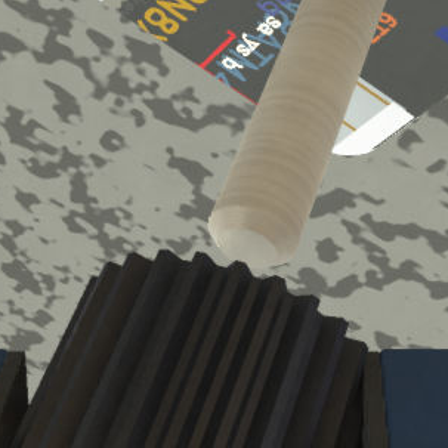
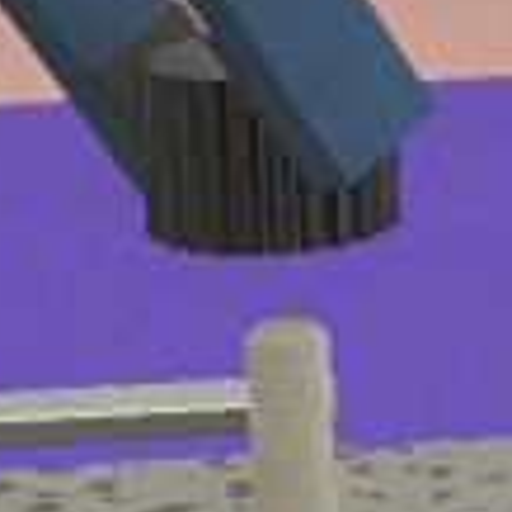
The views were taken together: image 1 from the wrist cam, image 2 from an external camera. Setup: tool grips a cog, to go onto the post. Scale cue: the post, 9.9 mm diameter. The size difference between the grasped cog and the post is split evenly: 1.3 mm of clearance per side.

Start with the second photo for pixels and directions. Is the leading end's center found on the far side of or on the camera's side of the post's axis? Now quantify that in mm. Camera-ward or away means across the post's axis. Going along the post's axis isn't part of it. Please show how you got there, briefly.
The second photo: leading end at [273, 225], post at [286, 324]
The first photo: leading end at [229, 347], post at [247, 248]
Let g be the gap along the axis, d the offset away from the second photo's camera, and s the offset to the right in the second photo
s ≈ -1.0 mm
In the second photo it looks 11.9 mm out along the axis: 0.96 g + 0.26 d = 11.9
In the first photo it looks 1.9 mm across the axis (right is positive): 0.97 d - 0.23 s = 1.9
Solving: g = 11.9 mm, d = 1.7 mm
So: Far side, 1.7 mm
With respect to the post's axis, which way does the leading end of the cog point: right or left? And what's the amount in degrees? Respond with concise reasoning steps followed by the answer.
Leading end at [273, 225]
10 mm back along its center line: [270, 144]
If it were straight, that would be at [270, 144]
The difference has a component of 0.0 px right
At about 8.36 px/mm, that's 0.0 / 8.36 = 0.0 mm
Its back end leans asin(0.0 / 10) = 0° that way
So: 0°
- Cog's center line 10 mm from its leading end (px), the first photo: [195, 437]
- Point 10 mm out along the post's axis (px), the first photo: [216, 327]
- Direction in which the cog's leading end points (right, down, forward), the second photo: [0.02, 0.99, 0.15]
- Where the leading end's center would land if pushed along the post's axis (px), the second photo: [278, 321]
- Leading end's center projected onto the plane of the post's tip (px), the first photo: [265, 252]
